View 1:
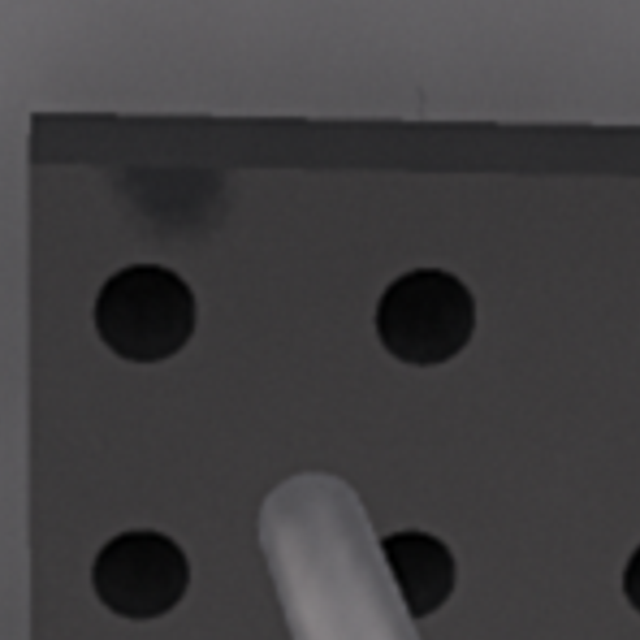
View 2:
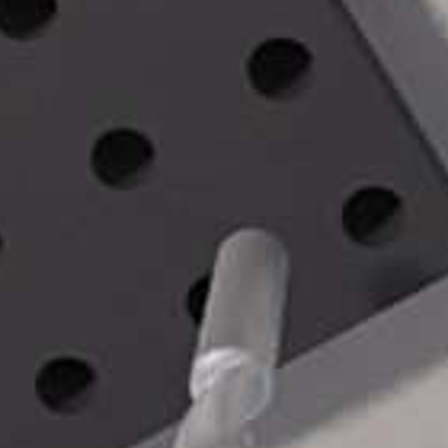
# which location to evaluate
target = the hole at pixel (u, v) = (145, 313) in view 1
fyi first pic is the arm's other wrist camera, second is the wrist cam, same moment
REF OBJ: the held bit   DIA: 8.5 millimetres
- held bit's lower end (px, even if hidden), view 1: [309, 517]
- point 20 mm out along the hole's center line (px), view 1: [155, 387]
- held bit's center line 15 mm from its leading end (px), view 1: [341, 601]
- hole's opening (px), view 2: [373, 217]
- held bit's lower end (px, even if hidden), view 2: [253, 259]
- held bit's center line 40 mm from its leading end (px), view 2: [226, 414]
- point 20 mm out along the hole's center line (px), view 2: [386, 278]
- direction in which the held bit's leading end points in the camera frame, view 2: [0.07, -0.26, 0.96]
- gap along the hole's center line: 0.0202 m
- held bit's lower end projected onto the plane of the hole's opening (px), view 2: [251, 198]
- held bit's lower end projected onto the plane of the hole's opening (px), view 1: [286, 433]
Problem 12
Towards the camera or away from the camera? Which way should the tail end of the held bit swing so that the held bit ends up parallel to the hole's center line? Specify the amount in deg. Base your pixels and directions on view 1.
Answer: towards, 4 deg
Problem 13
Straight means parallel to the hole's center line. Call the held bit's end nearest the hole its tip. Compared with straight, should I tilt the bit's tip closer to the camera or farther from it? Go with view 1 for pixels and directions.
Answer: Farther from the camera.
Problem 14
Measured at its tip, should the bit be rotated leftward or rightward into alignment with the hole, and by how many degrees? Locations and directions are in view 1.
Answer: Rightward, 3°
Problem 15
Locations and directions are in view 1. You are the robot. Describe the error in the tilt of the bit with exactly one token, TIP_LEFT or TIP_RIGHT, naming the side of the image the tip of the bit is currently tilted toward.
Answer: TIP_LEFT
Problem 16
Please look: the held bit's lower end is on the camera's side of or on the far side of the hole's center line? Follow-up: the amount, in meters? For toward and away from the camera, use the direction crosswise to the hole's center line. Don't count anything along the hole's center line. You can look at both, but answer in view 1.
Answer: far side, 0.0132 m
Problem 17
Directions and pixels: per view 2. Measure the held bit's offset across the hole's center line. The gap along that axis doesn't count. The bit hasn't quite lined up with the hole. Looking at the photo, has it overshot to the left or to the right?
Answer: It has overshot to the left.
